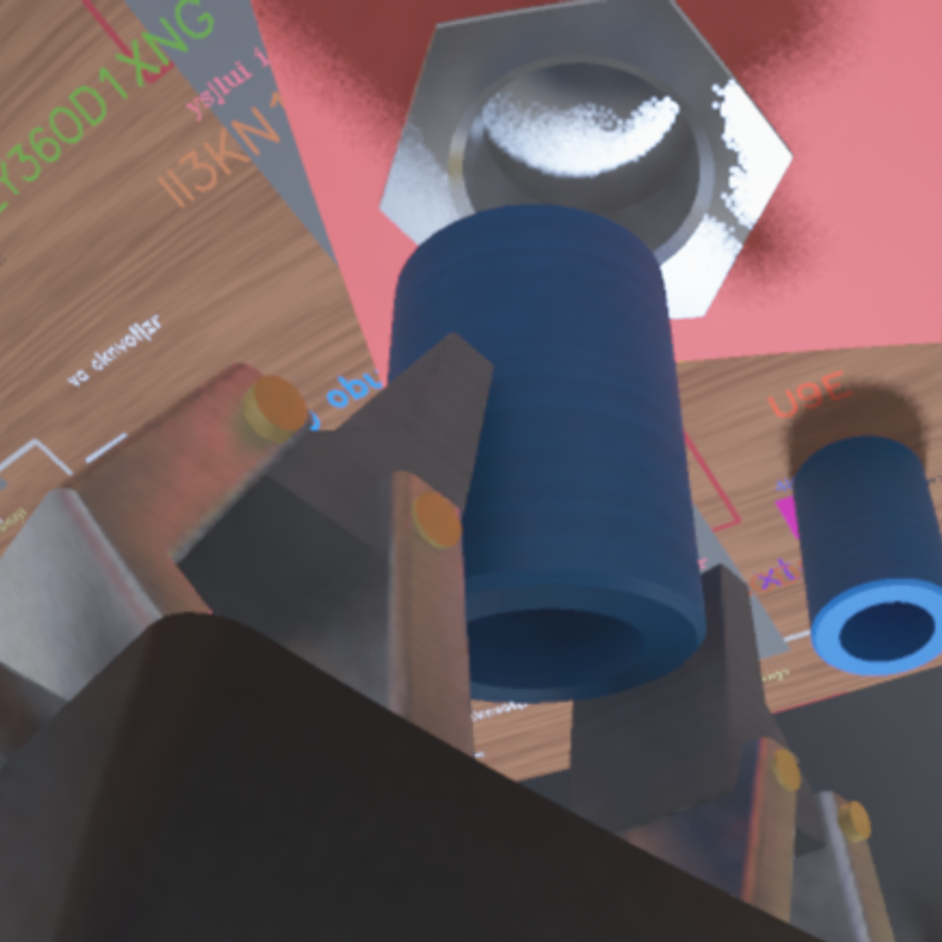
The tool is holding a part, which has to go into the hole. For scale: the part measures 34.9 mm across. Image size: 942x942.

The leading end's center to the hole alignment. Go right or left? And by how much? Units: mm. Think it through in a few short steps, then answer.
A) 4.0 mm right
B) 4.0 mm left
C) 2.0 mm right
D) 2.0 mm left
Leading end at (530,302), hole at (579,178)
Gap along the axis ≈ 33.9 mm
Pushed straight in, it lands at (552,185)
Its miss has a component of 25.7 px left
Scale that way ≈ 6.48 px/mm
Offset = 25.7 / 6.48 = 4.0 mm
Final answer: A
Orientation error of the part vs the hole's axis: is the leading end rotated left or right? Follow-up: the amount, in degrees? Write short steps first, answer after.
Leading end at (530,302)
30 mm back along its center line: (535,505)
If it were straight, that would be at (503,458)
The difference has a component of 37.3 px right
At about 9.19 px/mm, that's 37.3 / 9.19 = 4.1 mm
Its back end leans asin(4.1 / 30) = 8° that way, so its leading end points left
Final answer: 8° left
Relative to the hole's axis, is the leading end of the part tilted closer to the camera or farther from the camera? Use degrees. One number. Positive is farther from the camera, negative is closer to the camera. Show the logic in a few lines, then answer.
Leading end at (530,302)
30 mm back along its center line: (535,505)
If it were straight, that would be at (503,458)
The difference has a component of 49.8 px farther from the camera
At about 6.67 px/mm, that's 49.8 / 6.67 = 7.5 mm
Its back end leans asin(7.5 / 30) = 14° that way, so its leading end points closer to the camera
Final answer: -14
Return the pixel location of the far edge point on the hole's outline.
(562,277)
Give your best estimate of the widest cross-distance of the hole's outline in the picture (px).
240
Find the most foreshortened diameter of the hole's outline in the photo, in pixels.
210
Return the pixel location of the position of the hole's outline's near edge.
(600,69)
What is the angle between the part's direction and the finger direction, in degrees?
16
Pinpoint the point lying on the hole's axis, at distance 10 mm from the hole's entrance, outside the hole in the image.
(575,207)
